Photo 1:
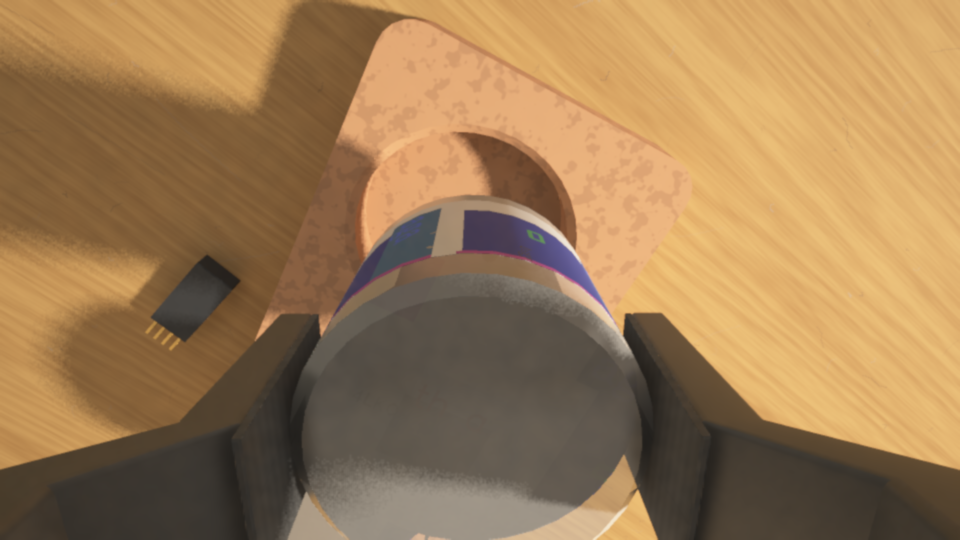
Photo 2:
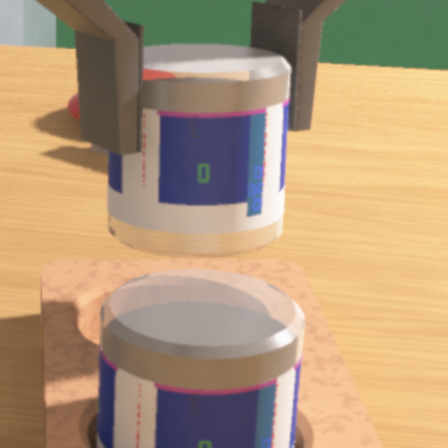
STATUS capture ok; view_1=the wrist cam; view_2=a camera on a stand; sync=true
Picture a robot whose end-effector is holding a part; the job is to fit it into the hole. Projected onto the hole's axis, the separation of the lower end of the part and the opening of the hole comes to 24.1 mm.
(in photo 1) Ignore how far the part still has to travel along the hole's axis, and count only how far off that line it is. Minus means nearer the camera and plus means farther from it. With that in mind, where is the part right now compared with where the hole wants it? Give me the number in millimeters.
+3.6 mm
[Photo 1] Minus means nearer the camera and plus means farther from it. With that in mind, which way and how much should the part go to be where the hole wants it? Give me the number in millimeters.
-3.6 mm
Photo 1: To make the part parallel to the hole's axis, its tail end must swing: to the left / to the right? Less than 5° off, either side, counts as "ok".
ok
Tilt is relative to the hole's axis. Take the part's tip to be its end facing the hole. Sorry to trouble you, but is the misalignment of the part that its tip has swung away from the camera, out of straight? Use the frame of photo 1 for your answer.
Yes
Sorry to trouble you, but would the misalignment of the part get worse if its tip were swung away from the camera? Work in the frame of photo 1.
Yes
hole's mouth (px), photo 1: (460, 241)
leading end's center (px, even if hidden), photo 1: (472, 305)
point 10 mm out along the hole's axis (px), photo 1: (458, 258)
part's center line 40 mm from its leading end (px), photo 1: (472, 423)
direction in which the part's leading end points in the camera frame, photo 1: [-0.01, -0.33, 0.94]
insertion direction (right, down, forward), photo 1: [0.02, -0.41, 0.91]
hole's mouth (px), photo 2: (170, 315)
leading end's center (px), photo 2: (193, 234)
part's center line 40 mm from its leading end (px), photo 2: (198, 82)
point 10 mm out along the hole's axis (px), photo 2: (171, 281)
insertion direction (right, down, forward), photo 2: [0.00, 0.91, 0.42]
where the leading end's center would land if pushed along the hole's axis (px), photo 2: (189, 318)
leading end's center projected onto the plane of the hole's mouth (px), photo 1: (475, 257)
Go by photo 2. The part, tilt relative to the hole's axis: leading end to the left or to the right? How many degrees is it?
right, 1°
